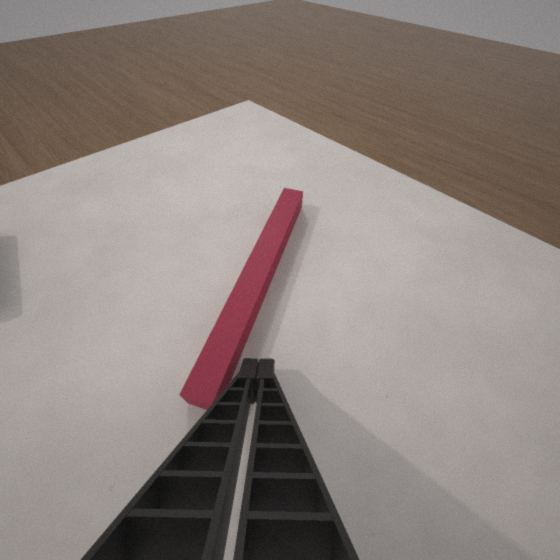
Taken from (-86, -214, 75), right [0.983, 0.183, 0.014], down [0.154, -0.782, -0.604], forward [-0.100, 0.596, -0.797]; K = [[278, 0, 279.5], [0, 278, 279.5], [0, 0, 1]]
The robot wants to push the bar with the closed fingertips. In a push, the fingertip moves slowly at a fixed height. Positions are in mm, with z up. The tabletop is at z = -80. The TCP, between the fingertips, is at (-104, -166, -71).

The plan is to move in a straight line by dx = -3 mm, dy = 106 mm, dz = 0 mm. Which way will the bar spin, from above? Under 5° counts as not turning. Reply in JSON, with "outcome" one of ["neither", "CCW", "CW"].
{"outcome": "neither"}

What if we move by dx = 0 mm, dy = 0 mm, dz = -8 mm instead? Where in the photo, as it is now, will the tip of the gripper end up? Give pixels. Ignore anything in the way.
(259, 375)

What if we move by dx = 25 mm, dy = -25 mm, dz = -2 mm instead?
(298, 434)

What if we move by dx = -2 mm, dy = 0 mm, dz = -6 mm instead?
(255, 373)

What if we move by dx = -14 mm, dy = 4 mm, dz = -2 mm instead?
(235, 359)
